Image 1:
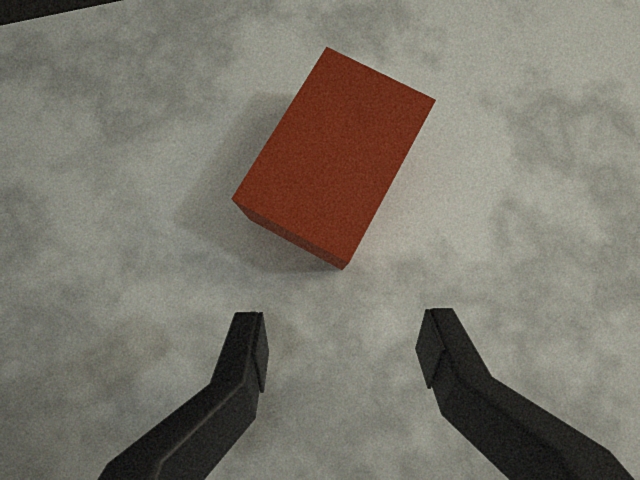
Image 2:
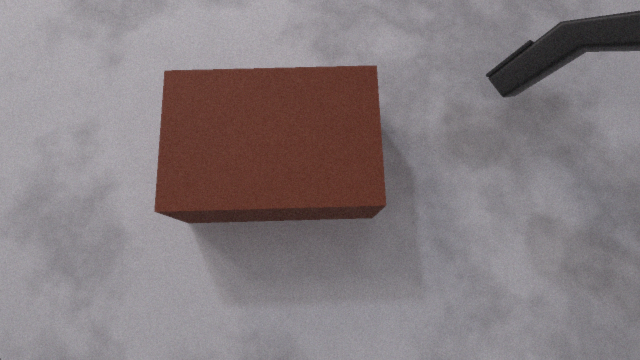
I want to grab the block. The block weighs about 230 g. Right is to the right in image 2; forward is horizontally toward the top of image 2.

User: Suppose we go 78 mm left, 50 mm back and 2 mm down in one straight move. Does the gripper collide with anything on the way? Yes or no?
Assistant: No
